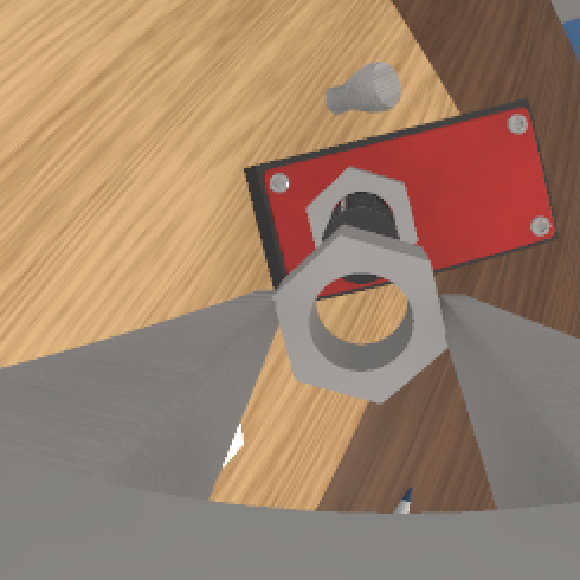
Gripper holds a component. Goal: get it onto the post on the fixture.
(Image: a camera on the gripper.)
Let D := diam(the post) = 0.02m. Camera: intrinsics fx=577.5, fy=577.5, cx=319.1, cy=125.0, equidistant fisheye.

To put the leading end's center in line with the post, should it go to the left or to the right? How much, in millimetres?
Left, 0.4 mm
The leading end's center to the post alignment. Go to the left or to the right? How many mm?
Left, 0.4 mm
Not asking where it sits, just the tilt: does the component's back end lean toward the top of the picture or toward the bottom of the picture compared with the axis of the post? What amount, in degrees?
0.0°
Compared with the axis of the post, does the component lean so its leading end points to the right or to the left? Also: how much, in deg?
0.0°
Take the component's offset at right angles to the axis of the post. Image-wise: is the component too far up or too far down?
Too far down
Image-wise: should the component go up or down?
Up
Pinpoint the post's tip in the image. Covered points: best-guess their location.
(361, 246)
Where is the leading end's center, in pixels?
(361, 301)
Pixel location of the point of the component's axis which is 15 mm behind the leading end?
(361, 320)
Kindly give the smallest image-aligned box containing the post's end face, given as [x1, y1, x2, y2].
[324, 210, 397, 282]
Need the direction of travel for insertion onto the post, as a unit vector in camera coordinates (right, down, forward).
[0.08, 0.04, 1.00]
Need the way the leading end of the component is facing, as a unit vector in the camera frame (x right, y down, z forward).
[0.08, 0.04, 1.00]
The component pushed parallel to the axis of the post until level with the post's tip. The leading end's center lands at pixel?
(362, 288)
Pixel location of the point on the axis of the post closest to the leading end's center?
(360, 255)
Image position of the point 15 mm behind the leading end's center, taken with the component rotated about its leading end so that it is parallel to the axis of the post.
(361, 320)
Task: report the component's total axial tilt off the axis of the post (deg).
0.0°
